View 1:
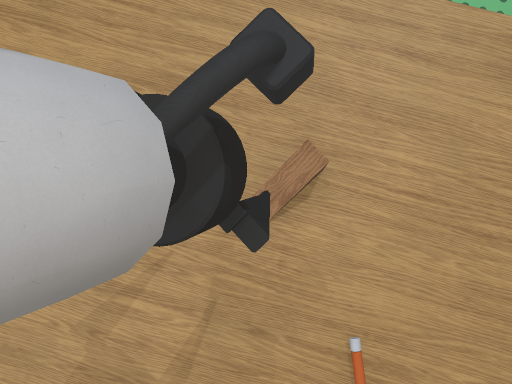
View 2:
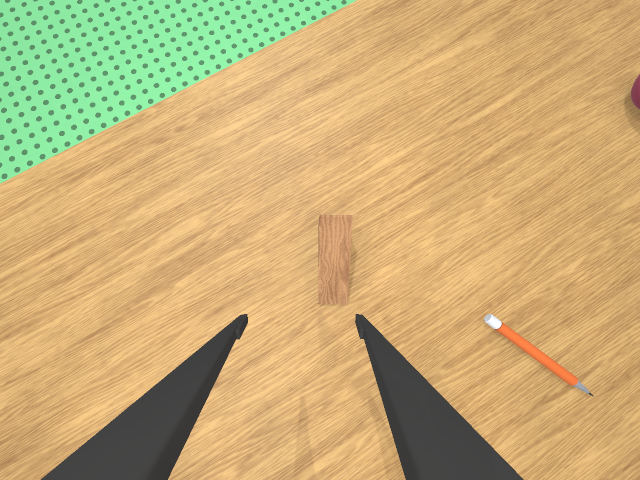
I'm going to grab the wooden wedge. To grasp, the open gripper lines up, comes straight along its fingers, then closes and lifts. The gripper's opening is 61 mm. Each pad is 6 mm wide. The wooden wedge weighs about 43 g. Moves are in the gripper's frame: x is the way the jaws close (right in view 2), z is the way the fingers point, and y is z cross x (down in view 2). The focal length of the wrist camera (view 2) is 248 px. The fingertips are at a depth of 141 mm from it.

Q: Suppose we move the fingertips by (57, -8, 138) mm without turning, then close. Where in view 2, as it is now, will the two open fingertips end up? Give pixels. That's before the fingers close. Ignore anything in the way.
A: (332, 245) and (387, 245)

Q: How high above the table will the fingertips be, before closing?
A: 4 mm

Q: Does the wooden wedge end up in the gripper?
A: No.
